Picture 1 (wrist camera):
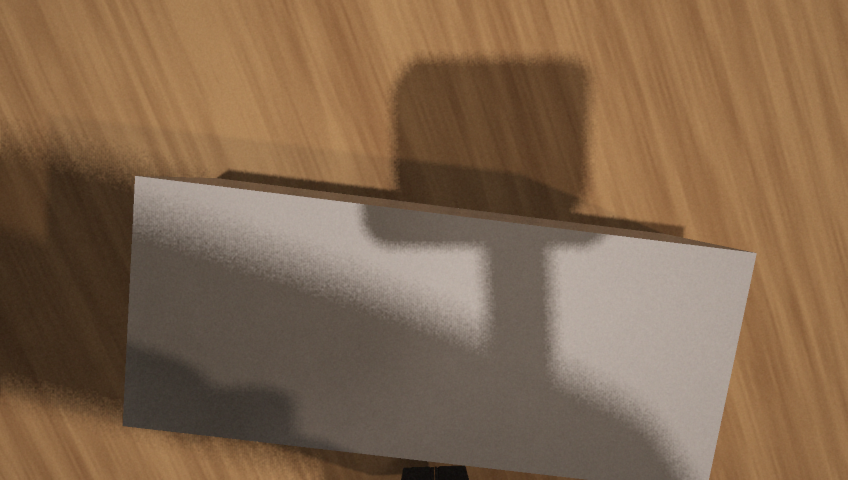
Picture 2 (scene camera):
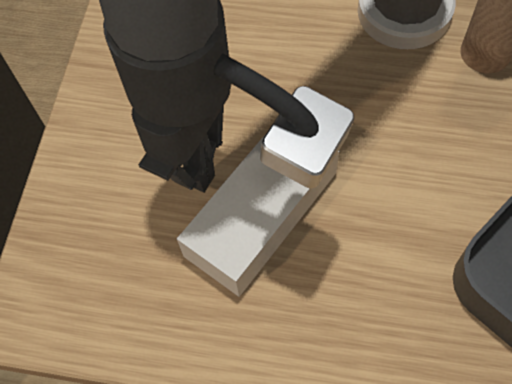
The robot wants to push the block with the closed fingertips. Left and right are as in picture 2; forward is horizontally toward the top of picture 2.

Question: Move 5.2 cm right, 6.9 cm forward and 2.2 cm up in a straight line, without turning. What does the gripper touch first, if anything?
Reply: Nothing
